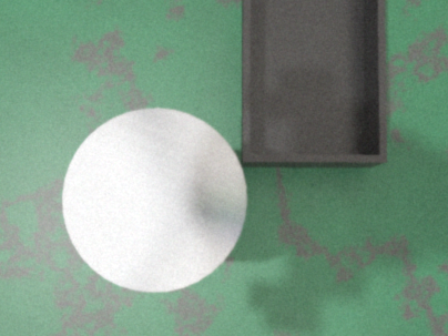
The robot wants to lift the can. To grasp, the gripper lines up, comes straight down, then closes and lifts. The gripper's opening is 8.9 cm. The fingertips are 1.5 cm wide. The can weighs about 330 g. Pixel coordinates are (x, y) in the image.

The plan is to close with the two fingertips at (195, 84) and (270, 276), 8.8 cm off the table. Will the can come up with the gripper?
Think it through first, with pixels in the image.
Way in: clear.
The fingers overlap it by 3.4 cm from their tips.
They meet a corner or a slope.
That's too steep for friction to hold.
Answer: No
